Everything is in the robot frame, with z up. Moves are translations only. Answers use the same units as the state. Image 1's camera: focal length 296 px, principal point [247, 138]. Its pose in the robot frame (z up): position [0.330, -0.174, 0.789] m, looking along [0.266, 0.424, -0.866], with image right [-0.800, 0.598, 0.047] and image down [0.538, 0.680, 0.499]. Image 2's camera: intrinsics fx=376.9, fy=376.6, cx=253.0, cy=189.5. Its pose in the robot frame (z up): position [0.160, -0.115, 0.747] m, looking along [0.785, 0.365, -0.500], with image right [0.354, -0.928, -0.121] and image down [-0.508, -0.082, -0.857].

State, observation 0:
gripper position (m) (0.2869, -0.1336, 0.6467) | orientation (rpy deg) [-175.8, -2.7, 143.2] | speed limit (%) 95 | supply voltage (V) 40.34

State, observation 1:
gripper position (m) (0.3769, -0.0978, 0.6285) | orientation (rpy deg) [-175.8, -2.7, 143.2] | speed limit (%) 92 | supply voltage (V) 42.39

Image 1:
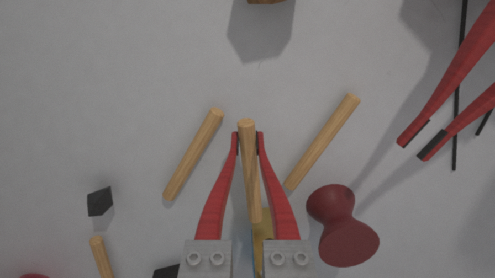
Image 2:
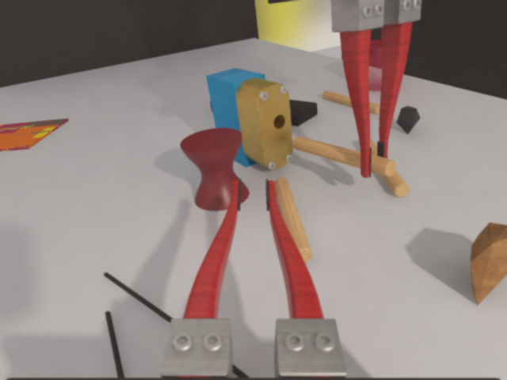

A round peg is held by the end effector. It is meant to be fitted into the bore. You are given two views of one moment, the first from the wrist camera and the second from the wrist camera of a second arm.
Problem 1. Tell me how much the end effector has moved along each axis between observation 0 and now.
(0.0900, 0.0358, -0.0182)

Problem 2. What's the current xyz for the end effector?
(0.3769, -0.0978, 0.6285)

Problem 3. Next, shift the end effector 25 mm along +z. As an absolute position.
(0.3769, -0.0978, 0.6535)
